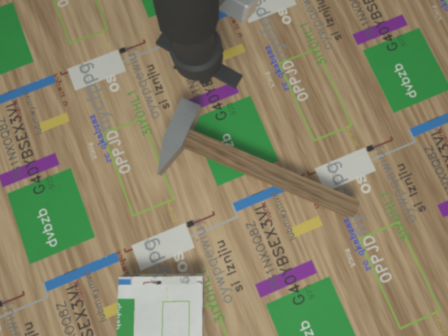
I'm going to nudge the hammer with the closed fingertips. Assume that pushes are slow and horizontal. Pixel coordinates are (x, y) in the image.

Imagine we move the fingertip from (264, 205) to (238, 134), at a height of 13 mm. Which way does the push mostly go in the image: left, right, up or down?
up

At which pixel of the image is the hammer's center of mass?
(191, 137)

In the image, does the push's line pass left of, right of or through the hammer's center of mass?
Right of it

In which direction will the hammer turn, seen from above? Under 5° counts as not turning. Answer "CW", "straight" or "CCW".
CCW
